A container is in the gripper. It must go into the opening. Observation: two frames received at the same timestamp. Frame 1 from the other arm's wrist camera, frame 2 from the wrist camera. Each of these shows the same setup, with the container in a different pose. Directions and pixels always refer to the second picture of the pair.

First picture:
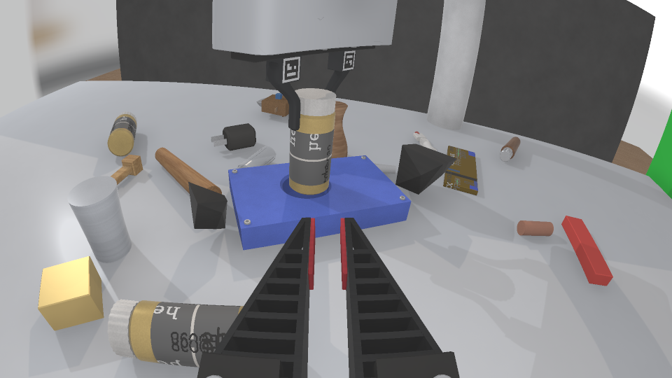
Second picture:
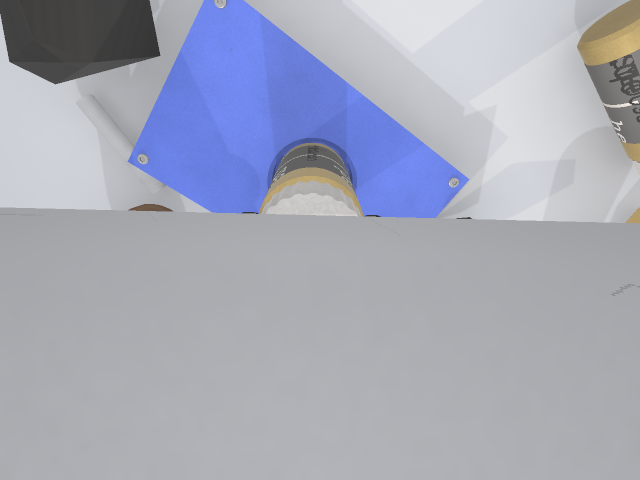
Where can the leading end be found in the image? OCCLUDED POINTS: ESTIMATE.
(312, 177)
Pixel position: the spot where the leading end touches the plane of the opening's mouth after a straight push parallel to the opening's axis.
(312, 177)

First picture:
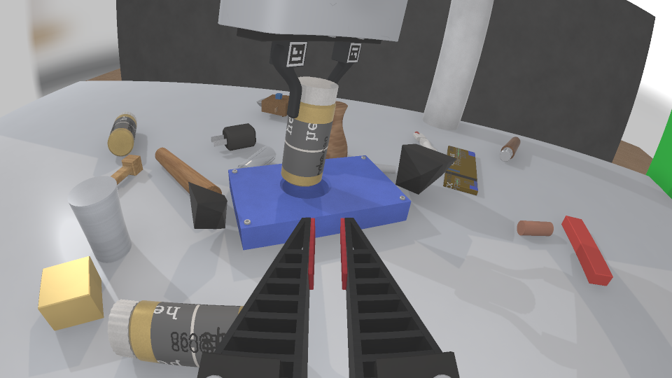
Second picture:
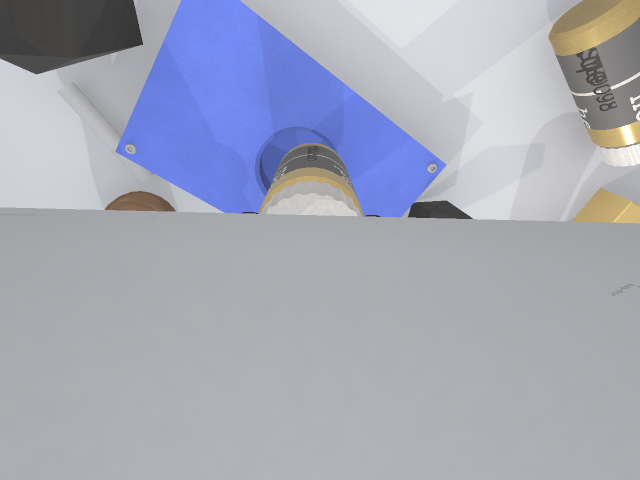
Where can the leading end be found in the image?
(312, 177)
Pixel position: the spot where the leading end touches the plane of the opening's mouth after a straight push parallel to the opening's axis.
(311, 171)
